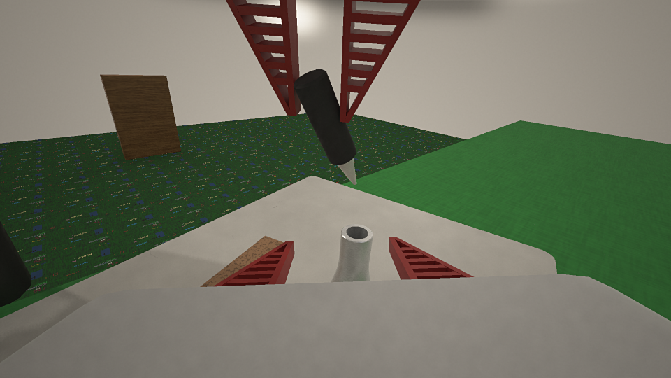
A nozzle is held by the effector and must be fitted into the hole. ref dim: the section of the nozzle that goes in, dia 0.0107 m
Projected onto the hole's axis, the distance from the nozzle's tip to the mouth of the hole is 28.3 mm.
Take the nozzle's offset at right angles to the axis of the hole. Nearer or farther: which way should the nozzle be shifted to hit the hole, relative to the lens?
Nearer

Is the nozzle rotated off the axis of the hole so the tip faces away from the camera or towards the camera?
Away

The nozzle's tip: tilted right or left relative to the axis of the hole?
Right

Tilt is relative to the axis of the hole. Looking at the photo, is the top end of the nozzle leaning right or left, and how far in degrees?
Left, 21.4°
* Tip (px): (354, 183)
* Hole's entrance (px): (357, 232)
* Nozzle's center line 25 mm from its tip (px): (340, 149)
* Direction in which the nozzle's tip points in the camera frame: [0.35, 0.69, 0.64]
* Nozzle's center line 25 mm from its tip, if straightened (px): (359, 141)
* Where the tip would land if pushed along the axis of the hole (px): (350, 224)
